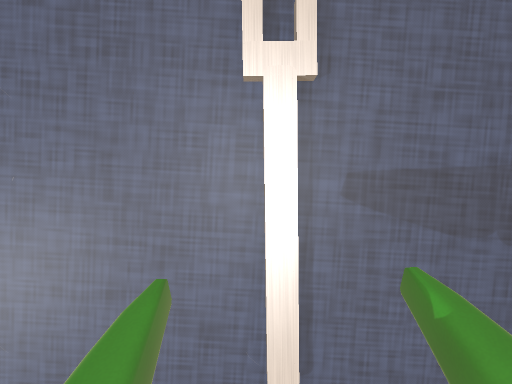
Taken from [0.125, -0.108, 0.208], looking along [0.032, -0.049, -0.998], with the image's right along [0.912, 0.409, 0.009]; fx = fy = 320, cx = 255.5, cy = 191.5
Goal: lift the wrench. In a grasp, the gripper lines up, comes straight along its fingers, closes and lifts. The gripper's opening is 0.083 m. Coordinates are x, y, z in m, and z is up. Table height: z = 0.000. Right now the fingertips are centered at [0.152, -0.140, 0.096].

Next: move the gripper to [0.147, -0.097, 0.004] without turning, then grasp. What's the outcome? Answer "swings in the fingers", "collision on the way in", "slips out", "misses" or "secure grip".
secure grip
